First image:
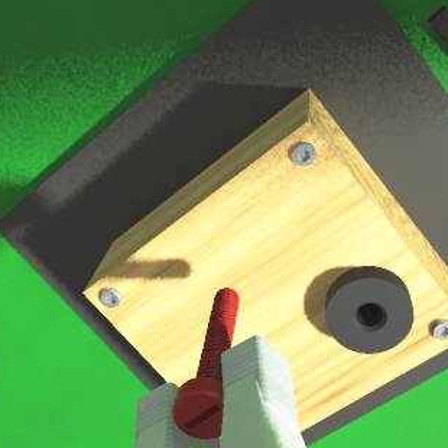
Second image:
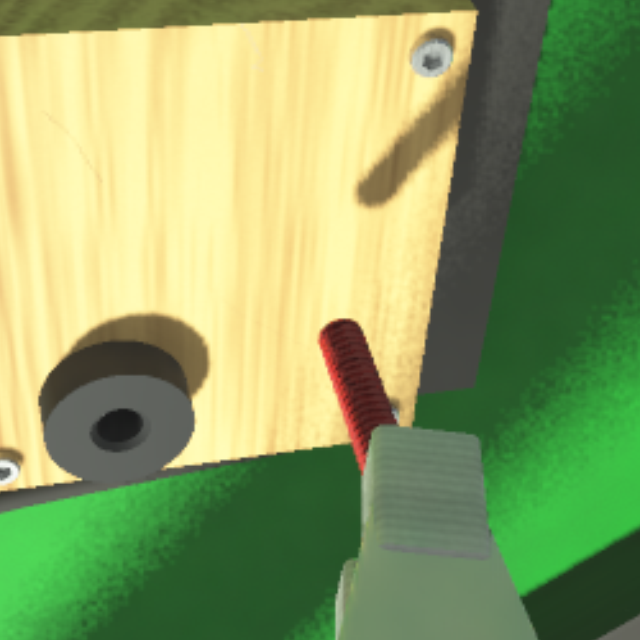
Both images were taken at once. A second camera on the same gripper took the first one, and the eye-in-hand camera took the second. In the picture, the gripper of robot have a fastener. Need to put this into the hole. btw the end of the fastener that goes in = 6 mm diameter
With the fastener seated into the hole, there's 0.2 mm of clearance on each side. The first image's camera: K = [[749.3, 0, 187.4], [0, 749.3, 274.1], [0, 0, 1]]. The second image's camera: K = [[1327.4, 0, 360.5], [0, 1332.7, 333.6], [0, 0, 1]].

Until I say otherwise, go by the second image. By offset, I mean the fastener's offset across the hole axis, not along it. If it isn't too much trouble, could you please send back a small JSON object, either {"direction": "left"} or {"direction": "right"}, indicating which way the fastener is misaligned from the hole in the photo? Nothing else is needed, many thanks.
{"direction": "right"}
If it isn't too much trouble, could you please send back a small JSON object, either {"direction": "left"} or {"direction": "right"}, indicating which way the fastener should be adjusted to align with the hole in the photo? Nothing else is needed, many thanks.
{"direction": "left"}
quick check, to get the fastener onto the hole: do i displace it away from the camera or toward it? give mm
away from the camera, 14.5 mm
